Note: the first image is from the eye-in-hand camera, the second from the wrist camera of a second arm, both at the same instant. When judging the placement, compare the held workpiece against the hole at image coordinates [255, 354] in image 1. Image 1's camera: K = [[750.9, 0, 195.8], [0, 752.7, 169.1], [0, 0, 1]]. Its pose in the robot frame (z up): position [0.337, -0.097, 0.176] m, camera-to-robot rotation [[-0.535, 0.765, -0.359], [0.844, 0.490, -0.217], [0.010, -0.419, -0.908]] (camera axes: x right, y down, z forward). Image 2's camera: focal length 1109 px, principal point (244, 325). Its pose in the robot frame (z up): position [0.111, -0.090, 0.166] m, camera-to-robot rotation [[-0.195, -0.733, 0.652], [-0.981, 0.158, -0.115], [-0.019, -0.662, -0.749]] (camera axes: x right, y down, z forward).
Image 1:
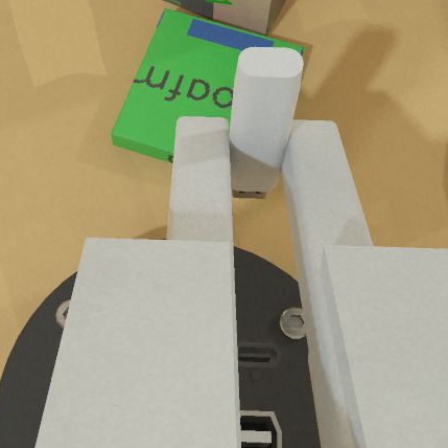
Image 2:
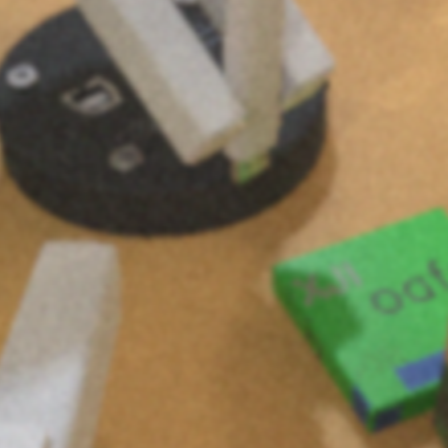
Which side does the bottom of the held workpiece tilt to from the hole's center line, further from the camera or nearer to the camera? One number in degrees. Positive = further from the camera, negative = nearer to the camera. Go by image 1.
-3.5
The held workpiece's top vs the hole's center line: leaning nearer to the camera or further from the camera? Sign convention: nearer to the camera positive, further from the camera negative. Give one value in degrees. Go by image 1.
-3.5
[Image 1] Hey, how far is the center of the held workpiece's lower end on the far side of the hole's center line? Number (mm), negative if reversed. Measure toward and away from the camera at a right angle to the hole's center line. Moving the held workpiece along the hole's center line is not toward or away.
31.9
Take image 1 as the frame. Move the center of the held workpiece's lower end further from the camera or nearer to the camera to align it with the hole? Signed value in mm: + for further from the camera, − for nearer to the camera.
-31.9
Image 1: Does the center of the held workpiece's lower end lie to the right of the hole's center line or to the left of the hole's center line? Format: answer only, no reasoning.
left
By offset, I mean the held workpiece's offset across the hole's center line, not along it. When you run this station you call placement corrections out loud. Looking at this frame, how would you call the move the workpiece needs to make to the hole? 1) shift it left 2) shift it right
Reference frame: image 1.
2
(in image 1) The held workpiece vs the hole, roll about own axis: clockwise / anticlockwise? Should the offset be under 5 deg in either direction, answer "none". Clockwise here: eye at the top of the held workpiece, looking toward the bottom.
none
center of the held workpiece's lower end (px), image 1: (249, 193)
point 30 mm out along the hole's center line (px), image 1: (269, 321)
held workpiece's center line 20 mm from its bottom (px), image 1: (256, 148)
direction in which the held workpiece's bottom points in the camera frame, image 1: [-0.01, 0.47, 0.88]
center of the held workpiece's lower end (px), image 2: (249, 171)
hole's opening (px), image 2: (139, 131)
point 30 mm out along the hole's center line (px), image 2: (125, 10)
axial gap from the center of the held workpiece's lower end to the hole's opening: 8.5 mm
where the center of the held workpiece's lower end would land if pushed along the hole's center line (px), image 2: (250, 203)
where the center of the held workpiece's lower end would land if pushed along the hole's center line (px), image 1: (246, 208)
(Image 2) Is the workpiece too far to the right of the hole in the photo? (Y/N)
Y
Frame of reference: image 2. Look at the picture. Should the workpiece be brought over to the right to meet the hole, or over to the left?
left
